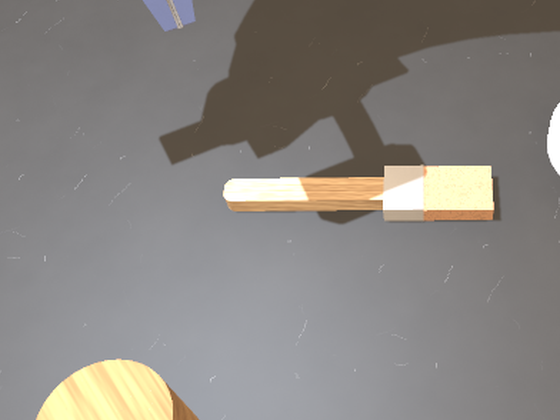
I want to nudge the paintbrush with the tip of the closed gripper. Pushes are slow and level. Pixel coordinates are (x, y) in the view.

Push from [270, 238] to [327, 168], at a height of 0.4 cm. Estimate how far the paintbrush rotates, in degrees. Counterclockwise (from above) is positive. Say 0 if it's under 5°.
-30
